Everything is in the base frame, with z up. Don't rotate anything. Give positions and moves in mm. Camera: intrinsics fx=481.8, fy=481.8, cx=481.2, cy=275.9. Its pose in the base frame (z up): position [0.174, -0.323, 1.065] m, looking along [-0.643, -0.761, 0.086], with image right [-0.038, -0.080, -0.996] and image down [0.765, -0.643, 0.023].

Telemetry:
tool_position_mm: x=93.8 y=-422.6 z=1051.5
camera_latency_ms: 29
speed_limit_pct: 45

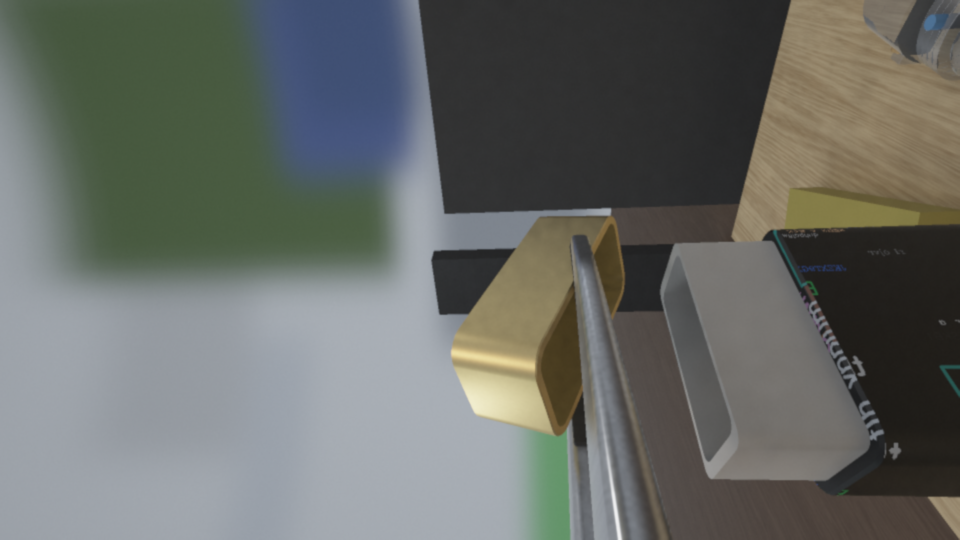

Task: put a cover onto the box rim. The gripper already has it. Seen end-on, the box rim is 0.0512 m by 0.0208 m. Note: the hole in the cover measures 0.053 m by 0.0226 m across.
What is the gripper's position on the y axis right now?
-422.6 mm
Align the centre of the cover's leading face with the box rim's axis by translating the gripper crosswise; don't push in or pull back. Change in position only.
x=9.7 y=-0.6 z=0.0
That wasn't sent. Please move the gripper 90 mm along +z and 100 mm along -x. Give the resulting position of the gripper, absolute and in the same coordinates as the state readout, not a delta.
x=-6.2 y=-422.6 z=1141.5
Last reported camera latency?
29 ms
